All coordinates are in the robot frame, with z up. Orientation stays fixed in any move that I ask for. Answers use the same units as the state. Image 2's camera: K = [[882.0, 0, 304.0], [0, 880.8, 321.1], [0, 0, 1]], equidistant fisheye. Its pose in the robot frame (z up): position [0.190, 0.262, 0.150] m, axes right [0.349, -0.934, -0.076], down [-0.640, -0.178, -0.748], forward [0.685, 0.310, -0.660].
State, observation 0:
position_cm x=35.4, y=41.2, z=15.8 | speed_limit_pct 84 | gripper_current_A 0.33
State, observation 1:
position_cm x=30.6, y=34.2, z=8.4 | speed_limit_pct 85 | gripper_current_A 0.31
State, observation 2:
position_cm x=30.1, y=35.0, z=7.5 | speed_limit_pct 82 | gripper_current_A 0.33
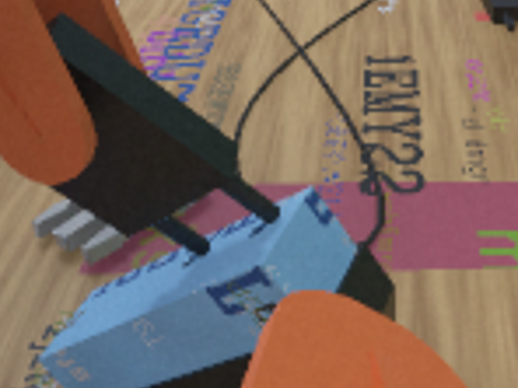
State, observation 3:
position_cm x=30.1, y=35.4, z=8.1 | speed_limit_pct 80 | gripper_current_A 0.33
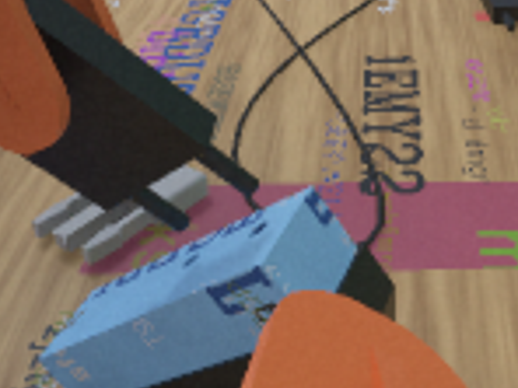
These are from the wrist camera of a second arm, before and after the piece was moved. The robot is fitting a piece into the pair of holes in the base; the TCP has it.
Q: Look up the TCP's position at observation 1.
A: x=30.6, y=34.2, z=8.4
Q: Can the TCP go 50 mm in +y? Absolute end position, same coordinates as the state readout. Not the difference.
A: x=30.1, y=40.4, z=8.1
